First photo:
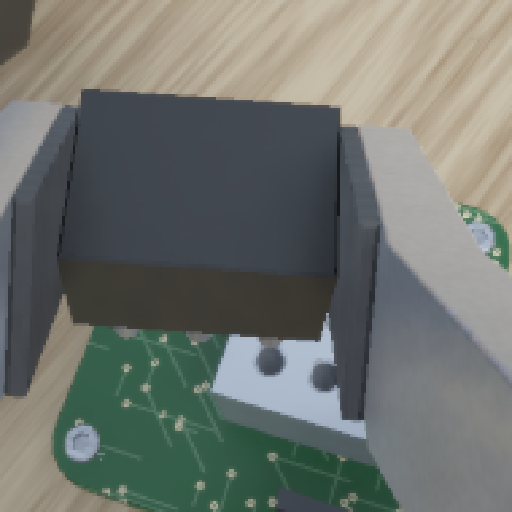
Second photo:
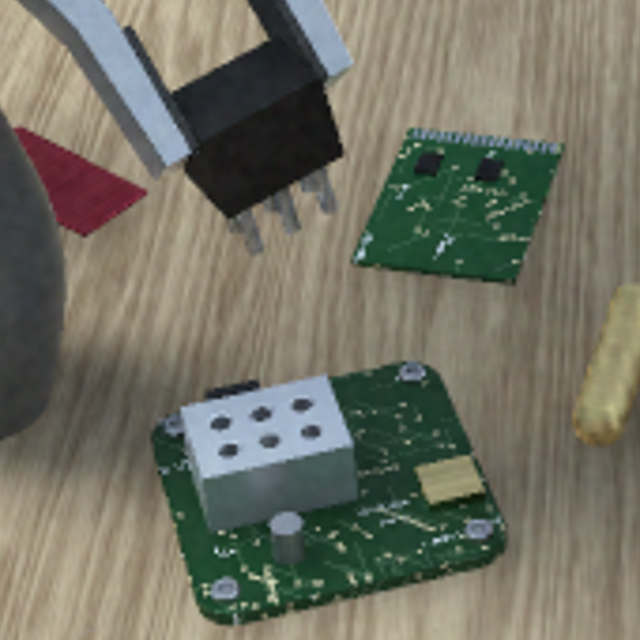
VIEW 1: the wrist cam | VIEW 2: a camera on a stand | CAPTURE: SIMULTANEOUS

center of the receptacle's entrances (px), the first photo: (332, 348)
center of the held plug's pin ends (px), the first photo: (201, 293)
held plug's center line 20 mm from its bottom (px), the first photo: (203, 226)
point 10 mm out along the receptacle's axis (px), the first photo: (326, 323)
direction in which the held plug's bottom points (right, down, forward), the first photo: [-0.03, 0.56, 0.83]
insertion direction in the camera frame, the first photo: [0.13, 0.59, 0.80]
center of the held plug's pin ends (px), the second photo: (283, 218)
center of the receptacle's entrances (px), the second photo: (265, 425)
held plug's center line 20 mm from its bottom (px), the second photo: (256, 136)
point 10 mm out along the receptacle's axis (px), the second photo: (260, 385)
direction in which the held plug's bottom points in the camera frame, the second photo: [0.24, 0.80, 0.56]
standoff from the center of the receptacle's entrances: 39.8 mm
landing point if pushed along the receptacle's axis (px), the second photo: (301, 381)
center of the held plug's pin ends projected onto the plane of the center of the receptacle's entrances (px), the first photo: (246, 399)
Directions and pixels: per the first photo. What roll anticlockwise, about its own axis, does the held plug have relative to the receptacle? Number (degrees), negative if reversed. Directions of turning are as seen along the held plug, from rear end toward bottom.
15
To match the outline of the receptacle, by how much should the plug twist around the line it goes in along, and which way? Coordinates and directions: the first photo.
Clockwise, 15°.
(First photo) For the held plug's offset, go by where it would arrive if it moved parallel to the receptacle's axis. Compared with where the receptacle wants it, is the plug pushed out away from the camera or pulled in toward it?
Pulled in
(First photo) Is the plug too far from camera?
No
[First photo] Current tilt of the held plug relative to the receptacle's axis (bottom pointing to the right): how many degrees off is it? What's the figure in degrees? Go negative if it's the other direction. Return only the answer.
-8
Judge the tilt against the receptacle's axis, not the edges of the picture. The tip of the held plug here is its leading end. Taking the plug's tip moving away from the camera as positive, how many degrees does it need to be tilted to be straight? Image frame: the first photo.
-5°
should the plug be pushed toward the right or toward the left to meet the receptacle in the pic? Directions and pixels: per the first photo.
toward the right
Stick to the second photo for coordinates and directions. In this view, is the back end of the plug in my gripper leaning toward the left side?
Yes
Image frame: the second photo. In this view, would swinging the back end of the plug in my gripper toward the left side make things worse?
Yes
